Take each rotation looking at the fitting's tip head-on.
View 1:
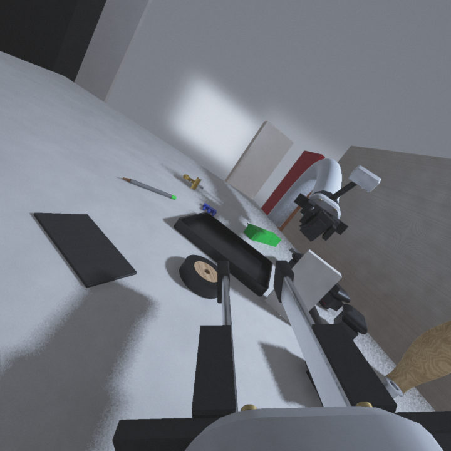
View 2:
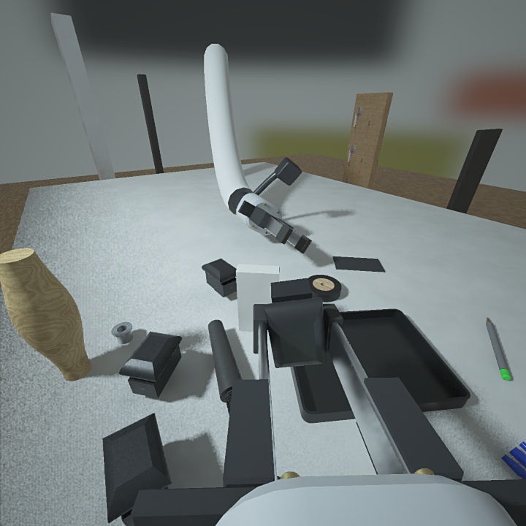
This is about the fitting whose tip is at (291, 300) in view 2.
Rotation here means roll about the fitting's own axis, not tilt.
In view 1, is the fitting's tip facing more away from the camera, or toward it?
toward
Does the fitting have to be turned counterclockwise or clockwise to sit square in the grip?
counterclockwise
